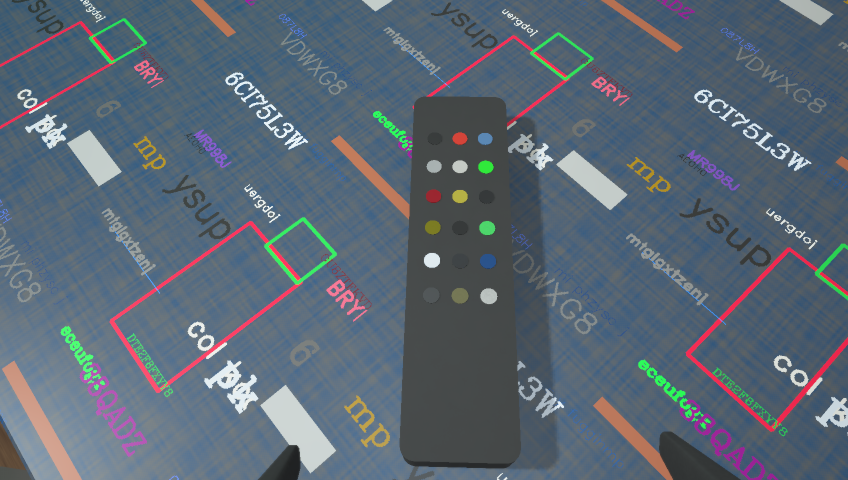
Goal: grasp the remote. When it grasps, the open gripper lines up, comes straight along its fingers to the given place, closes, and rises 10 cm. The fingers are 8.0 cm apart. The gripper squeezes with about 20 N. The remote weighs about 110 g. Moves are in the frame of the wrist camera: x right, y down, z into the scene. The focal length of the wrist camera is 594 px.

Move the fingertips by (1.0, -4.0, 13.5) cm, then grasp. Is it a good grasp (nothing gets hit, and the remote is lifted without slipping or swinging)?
Yes.
